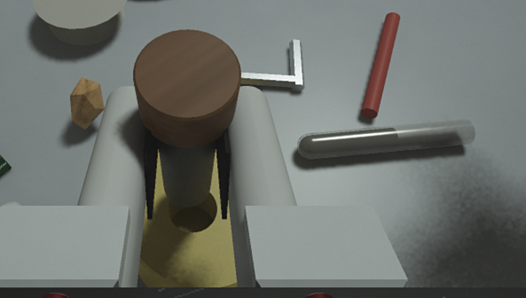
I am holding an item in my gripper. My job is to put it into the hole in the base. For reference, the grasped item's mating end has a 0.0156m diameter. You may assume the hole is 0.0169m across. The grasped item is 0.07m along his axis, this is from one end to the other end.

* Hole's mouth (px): [192, 208]
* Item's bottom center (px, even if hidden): [187, 185]
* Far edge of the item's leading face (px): [187, 167]
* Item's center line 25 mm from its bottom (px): [187, 156]
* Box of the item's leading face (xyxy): [168, 167, 205, 204]
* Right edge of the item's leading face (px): [205, 185]
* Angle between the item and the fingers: 61 degrees
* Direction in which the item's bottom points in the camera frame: [0.00, 0.51, 0.86]
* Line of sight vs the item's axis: 19 degrees
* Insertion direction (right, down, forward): [0.01, 0.59, 0.80]
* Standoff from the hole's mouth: 9.1 mm
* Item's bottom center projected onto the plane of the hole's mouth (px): [187, 196]
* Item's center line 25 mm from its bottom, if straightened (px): [186, 148]
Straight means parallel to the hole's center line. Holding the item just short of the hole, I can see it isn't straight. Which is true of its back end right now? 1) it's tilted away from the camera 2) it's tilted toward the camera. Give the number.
2
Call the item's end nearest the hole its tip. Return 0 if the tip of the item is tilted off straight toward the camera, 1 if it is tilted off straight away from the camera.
1
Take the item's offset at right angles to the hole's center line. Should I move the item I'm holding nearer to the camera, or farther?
I should move it nearer.
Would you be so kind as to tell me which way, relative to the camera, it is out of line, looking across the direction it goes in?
Away from the camera
